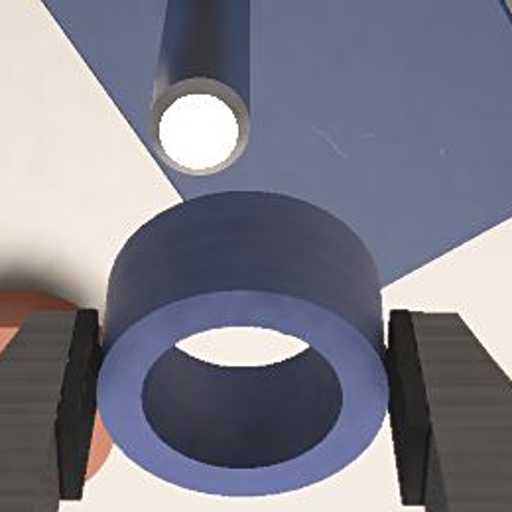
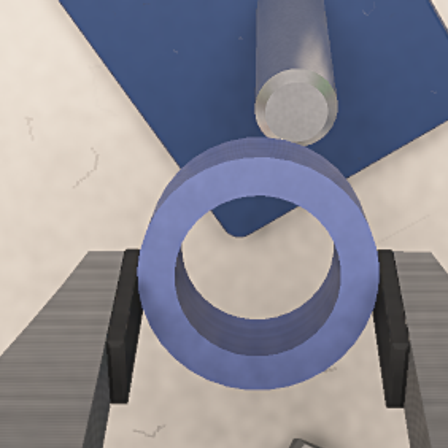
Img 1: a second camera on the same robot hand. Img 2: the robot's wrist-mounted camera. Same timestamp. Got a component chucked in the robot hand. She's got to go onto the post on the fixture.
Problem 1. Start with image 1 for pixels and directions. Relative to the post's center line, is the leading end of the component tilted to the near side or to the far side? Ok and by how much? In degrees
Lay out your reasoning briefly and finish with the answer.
If it were straight, the component would be seen about 27° from end-on
It's seen about 41° from end-on
Its rear end leans 41 - 27 = 14° to the far side, so its leading end points to the near side
=> 14° to the near side

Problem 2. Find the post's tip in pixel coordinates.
(198, 131)

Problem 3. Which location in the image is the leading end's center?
(242, 298)

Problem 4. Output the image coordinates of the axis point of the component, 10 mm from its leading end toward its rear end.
(241, 368)

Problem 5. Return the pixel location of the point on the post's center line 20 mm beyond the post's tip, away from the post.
(193, 196)

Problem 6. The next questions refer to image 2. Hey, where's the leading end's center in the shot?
(257, 247)

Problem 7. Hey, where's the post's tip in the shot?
(296, 112)

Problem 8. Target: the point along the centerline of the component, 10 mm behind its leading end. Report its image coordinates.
(257, 267)

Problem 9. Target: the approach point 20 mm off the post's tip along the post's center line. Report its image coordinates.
(299, 165)

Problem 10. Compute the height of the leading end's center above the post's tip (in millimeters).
44.9

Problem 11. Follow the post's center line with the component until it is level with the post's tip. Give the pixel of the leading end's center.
(259, 112)

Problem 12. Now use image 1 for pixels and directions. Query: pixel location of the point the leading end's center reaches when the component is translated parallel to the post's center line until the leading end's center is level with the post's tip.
(244, 132)
